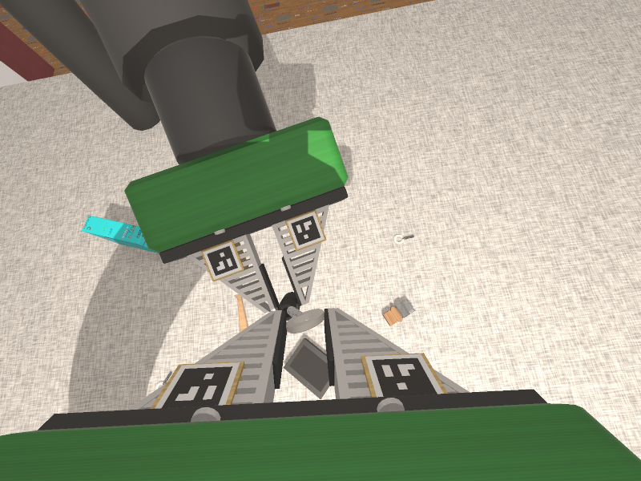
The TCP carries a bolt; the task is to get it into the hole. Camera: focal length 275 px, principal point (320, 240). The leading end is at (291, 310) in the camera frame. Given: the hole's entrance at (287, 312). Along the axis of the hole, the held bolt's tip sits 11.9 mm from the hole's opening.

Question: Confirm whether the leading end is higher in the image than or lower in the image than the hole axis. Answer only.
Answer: higher
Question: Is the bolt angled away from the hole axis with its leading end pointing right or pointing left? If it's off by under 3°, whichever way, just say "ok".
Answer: left
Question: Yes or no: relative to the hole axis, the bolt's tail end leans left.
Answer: no
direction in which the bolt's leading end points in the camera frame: [-0.34, 0.07, 0.94]
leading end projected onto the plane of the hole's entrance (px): (292, 305)
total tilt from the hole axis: 18.2°
